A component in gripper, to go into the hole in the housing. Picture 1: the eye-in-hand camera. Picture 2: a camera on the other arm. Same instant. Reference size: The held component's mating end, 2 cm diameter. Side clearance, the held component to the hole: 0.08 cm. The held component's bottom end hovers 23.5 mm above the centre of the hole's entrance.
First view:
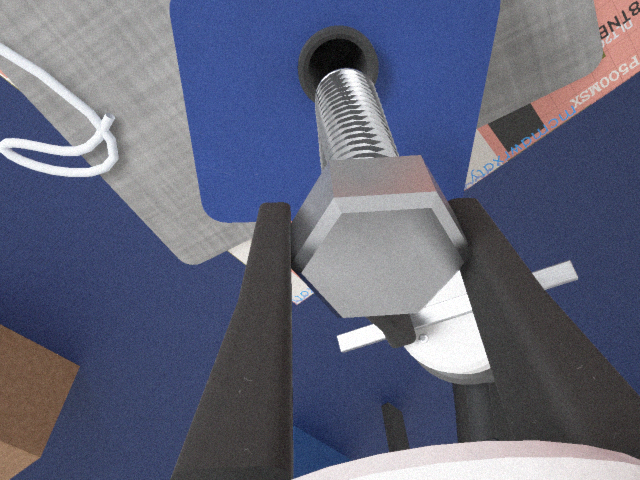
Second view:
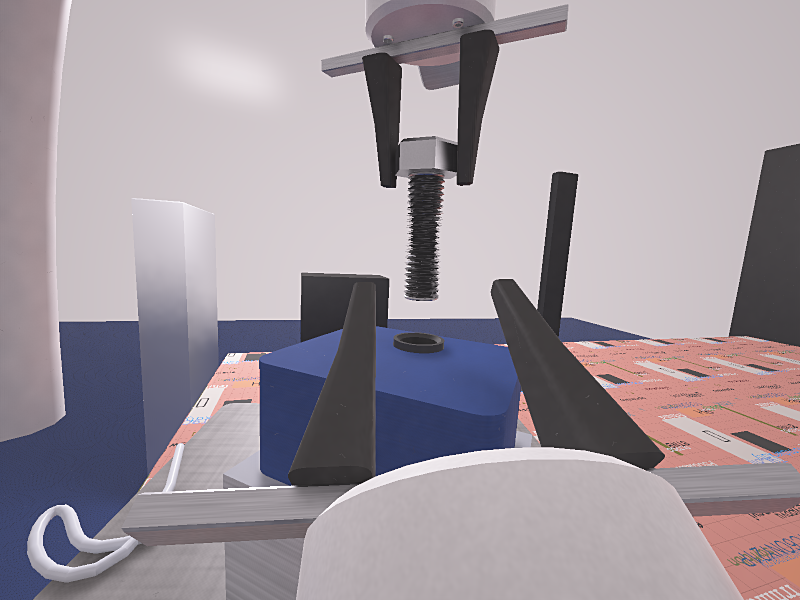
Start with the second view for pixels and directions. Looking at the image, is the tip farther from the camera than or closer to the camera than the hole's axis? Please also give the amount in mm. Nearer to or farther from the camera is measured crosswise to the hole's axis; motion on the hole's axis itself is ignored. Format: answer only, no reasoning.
Closer, 0.9 mm
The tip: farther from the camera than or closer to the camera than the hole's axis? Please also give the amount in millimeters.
Closer, 0.9 mm
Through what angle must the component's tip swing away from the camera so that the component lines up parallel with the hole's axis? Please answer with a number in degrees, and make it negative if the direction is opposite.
-2.6
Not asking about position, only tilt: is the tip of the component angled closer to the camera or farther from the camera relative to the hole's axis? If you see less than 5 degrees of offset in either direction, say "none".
none
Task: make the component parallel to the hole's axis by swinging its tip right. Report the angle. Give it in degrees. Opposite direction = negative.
-1.0
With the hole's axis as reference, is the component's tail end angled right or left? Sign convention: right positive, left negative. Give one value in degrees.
-1.0
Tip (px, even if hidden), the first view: (344, 96)
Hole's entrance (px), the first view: (338, 71)
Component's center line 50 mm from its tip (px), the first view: (363, 181)
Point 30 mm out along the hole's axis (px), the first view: (346, 101)
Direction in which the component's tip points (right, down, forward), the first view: [-0.05, -0.62, 0.78]
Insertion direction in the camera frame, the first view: [-0.05, -0.58, 0.81]
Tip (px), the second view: (421, 298)
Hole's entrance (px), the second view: (418, 338)
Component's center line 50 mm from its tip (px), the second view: (425, 205)
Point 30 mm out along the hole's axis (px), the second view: (422, 286)
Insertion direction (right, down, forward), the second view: [-0.05, 0.99, 0.14]
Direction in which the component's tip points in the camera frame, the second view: [-0.03, 0.98, 0.19]
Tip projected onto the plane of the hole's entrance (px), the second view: (418, 338)
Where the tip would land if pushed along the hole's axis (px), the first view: (338, 73)
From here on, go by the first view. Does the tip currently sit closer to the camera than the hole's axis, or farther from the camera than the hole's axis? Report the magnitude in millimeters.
Farther, 0.9 mm
